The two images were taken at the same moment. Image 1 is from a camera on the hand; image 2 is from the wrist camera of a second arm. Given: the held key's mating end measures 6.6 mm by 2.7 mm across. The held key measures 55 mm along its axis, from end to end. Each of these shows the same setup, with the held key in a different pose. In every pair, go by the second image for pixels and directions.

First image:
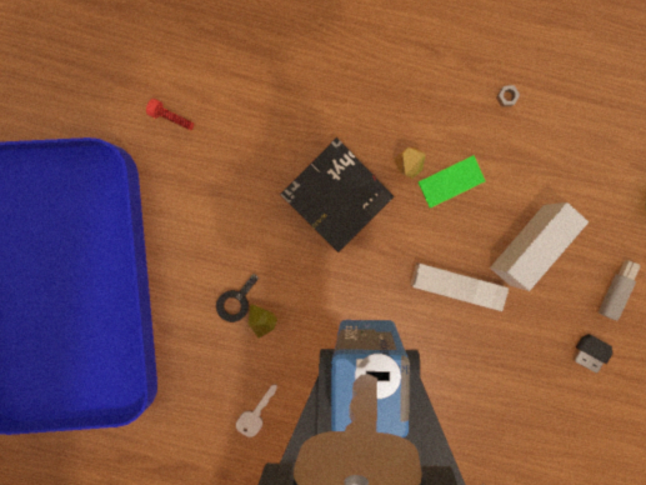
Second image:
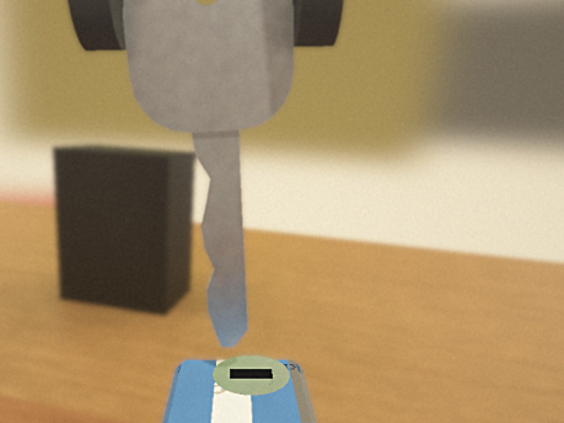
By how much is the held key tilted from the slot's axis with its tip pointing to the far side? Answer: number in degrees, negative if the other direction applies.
+2.8
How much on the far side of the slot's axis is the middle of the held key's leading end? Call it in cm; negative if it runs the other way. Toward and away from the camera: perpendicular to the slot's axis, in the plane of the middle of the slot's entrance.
+0.08
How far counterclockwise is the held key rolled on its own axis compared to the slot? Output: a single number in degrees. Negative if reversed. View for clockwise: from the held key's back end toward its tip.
0.0

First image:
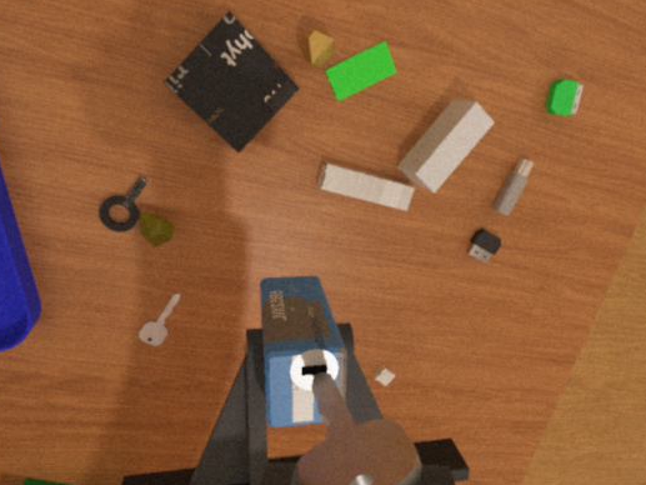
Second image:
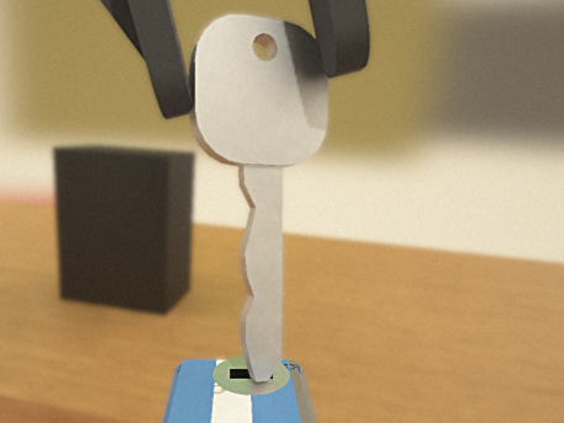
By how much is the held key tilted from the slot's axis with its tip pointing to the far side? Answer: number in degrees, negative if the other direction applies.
-12.8
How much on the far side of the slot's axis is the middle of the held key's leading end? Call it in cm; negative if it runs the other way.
-0.23
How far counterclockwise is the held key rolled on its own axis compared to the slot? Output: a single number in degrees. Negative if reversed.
+19.9

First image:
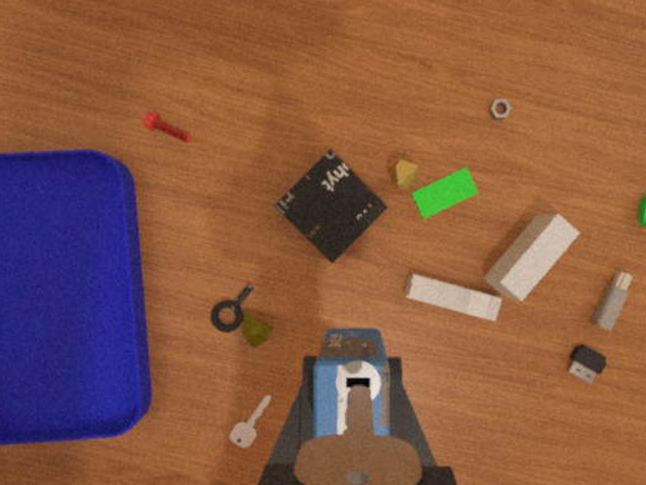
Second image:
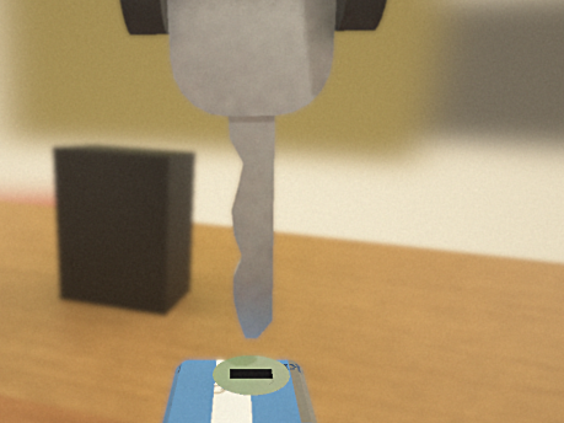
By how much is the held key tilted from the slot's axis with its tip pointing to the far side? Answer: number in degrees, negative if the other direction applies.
0.0
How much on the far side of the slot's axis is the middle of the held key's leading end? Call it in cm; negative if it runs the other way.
0.00
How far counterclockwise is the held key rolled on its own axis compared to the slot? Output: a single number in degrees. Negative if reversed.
0.0

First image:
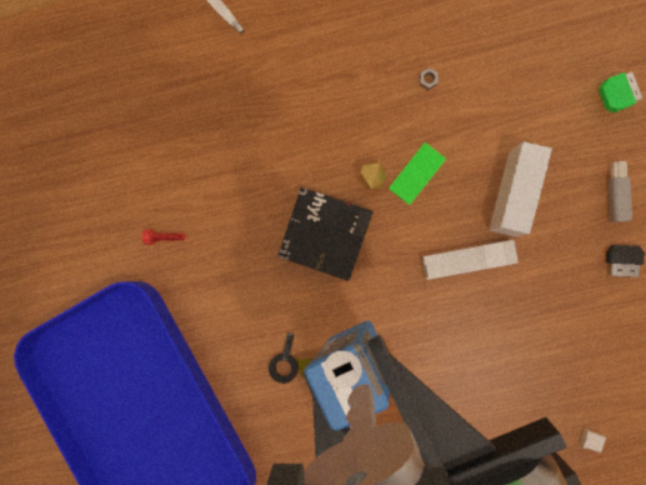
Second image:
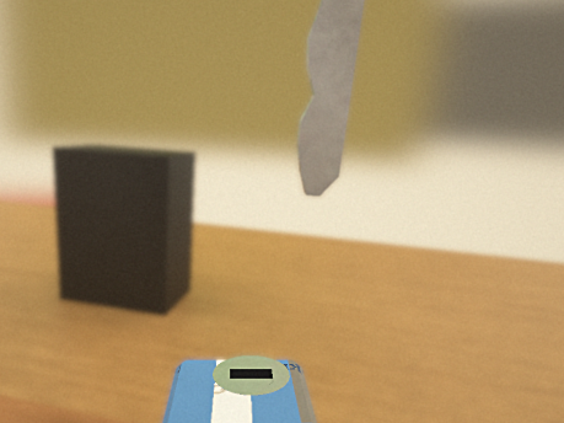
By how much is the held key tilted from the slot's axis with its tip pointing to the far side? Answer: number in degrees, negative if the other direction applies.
+2.4
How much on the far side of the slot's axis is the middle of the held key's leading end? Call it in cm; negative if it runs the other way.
-0.07
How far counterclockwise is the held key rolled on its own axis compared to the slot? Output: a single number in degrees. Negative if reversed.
-0.6

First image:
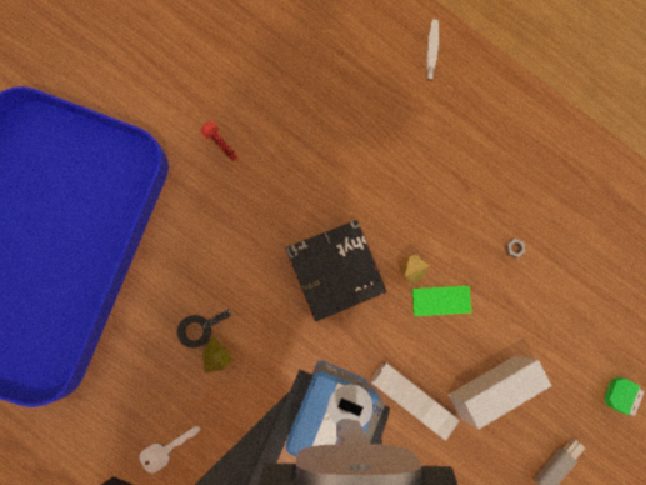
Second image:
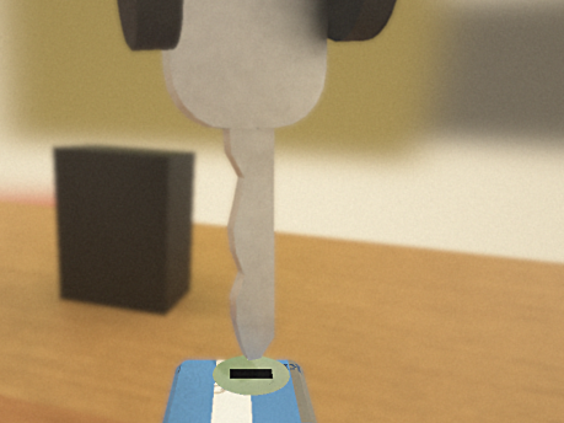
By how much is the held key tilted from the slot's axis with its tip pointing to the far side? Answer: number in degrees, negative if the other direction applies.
-1.1
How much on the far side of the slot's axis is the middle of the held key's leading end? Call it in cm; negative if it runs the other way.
-0.39
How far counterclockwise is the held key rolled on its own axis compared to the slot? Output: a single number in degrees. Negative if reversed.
+21.8

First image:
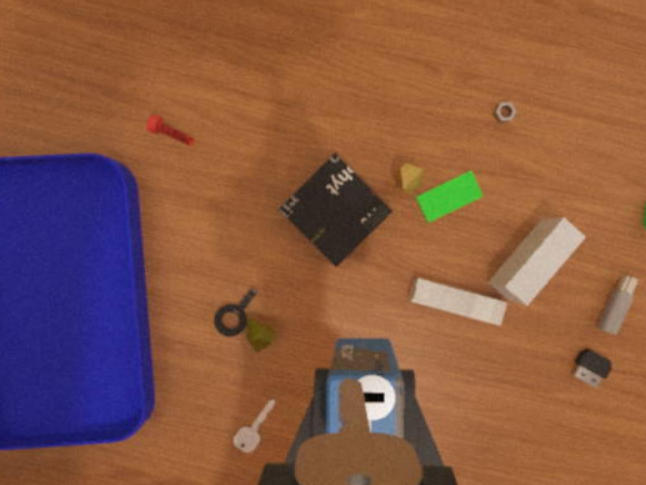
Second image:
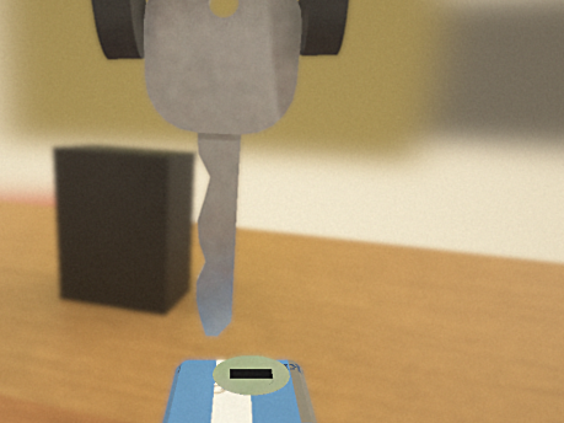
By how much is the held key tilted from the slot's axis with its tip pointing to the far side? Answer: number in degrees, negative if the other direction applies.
+2.7
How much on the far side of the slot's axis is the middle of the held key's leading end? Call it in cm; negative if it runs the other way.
+0.56
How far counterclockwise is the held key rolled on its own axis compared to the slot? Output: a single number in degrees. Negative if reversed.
0.0
